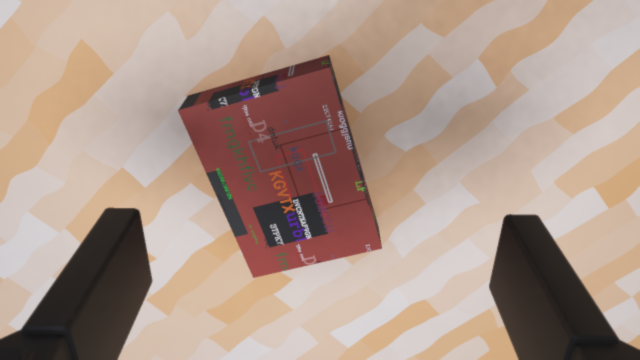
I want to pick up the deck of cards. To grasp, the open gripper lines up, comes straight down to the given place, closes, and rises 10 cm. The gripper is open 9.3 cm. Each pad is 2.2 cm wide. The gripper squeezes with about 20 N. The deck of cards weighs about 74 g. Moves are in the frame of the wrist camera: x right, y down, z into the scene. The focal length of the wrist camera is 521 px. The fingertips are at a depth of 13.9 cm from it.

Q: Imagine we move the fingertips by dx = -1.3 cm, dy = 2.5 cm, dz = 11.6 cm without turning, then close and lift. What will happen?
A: It slips out as the fingers close.

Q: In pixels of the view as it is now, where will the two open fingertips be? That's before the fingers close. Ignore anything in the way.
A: (199, 267) and (389, 270)

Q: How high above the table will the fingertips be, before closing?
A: 0.6 cm

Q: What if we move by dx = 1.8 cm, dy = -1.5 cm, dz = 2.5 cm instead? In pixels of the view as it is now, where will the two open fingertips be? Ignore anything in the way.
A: (230, 189) and (525, 194)

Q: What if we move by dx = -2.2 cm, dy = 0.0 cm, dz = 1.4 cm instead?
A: (86, 240) and (402, 246)

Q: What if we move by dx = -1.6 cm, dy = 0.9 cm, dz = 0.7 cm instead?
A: (100, 275) and (431, 280)
